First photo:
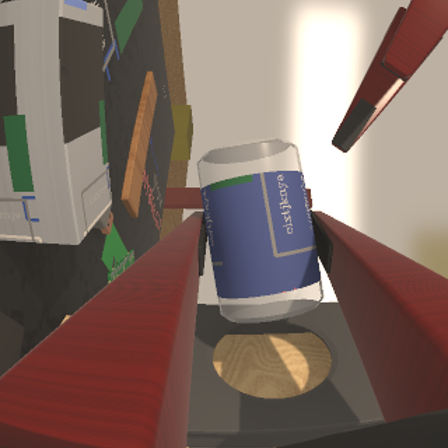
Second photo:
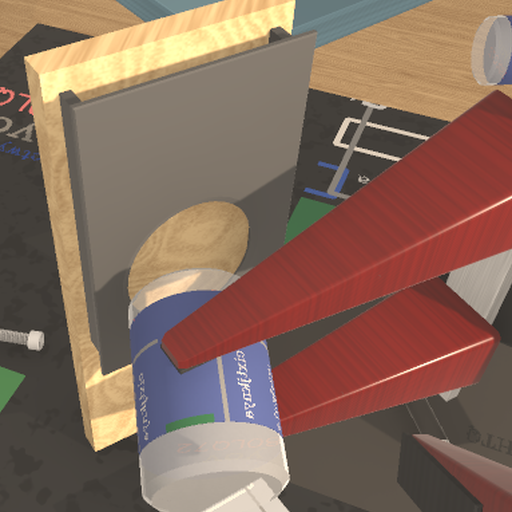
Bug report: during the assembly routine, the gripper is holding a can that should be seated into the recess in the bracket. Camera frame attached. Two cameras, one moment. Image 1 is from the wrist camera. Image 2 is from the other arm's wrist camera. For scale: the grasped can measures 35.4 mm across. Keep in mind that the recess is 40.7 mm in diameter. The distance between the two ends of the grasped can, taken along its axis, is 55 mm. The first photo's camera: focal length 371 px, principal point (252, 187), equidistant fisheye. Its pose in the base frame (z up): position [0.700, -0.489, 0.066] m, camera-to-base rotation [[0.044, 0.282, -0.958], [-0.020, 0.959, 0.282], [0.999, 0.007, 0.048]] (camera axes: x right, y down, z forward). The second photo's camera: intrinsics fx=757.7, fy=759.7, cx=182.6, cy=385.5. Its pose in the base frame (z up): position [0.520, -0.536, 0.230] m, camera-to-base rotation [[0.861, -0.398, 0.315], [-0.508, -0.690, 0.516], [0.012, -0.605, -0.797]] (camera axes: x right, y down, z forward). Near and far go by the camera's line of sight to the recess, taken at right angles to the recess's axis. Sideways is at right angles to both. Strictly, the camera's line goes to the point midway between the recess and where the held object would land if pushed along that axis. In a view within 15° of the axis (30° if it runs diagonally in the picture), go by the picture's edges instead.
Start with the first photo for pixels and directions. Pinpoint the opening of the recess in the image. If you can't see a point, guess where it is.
(272, 353)
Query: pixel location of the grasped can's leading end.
(273, 310)
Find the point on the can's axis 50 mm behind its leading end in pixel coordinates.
(249, 166)
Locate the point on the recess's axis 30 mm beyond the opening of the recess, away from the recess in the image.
(277, 279)
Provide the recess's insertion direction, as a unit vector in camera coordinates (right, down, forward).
[-0.02, 0.96, 0.28]
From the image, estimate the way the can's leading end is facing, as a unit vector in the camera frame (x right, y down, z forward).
[0.16, 0.98, -0.14]
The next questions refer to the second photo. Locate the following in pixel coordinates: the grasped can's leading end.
(192, 302)
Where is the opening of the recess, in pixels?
(192, 264)
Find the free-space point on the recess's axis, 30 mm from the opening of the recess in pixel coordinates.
(251, 333)
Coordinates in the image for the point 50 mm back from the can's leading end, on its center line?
(214, 475)
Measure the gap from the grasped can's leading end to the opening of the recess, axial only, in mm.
13 mm
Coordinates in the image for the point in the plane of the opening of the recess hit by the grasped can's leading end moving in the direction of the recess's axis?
(169, 273)
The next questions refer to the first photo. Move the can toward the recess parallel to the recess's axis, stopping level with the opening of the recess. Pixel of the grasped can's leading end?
(271, 339)
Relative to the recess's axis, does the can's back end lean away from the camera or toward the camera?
Away
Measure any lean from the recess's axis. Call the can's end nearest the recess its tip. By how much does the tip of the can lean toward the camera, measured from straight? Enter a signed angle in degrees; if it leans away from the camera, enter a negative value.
23°
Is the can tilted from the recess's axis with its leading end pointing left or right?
Right
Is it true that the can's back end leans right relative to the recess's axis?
No
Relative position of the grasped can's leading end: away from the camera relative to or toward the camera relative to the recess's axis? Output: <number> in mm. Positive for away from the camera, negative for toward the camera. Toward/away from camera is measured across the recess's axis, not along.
8
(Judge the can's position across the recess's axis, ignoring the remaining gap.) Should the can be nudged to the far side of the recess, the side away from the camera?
No
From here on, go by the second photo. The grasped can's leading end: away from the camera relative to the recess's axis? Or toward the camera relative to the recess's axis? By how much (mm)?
Toward, 4 mm
